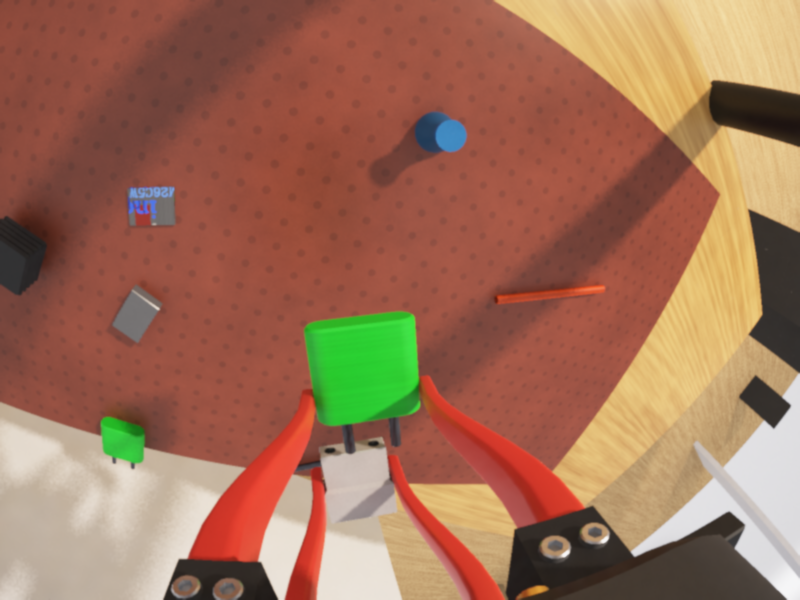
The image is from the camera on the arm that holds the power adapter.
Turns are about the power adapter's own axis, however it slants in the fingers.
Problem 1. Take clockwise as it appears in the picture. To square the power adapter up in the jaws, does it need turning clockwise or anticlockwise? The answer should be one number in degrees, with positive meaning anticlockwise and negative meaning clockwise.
-4.6
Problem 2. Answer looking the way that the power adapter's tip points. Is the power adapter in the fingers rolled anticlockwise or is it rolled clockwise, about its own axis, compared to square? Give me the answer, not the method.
anticlockwise
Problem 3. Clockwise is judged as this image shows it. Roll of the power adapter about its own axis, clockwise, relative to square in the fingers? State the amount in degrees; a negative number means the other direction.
-4.6
